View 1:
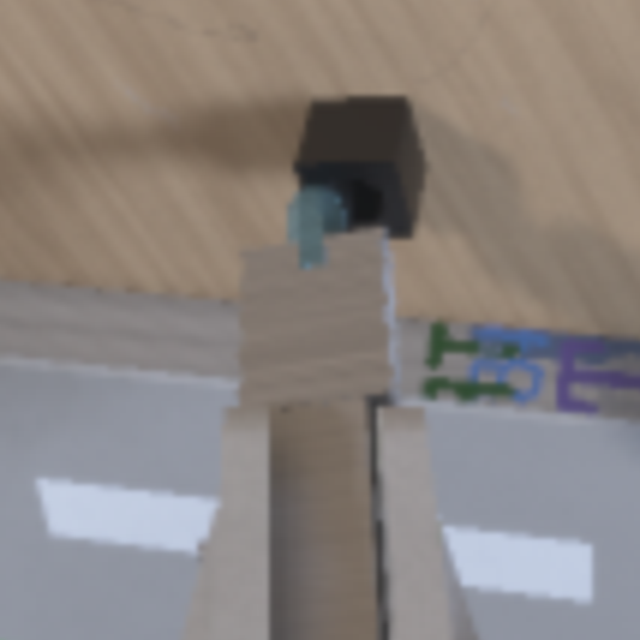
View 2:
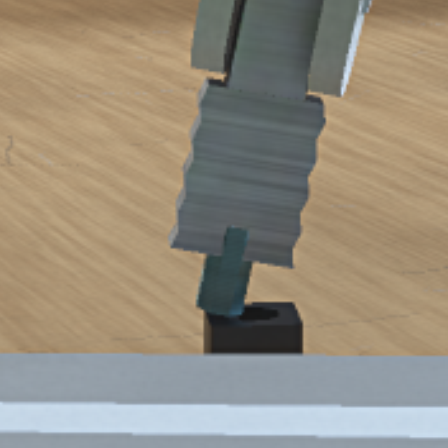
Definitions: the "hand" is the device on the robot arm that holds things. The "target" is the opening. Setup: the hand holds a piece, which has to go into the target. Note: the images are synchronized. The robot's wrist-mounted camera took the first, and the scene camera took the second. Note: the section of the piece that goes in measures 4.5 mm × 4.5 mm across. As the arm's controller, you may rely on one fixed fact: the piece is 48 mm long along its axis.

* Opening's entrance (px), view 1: (354, 201)

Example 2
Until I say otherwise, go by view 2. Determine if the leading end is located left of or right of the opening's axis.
Left

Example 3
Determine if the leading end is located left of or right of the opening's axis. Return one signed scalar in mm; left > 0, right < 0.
3.3
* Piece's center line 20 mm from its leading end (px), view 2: (260, 108)
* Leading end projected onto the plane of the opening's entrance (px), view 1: (316, 201)
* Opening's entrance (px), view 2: (252, 314)
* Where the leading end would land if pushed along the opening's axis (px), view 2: (218, 314)

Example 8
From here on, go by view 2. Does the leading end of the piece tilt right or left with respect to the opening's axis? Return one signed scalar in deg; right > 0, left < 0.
-12

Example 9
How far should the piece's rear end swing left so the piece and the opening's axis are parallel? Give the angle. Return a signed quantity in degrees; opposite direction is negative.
12
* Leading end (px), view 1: (314, 206)
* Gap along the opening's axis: 0.6 mm
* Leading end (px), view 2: (218, 309)
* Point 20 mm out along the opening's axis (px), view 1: (311, 398)
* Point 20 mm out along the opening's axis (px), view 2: (252, 110)
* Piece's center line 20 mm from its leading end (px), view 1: (320, 402)

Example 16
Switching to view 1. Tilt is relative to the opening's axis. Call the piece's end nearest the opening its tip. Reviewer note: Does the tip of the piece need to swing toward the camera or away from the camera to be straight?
The tip needs to swing 4° toward the camera.
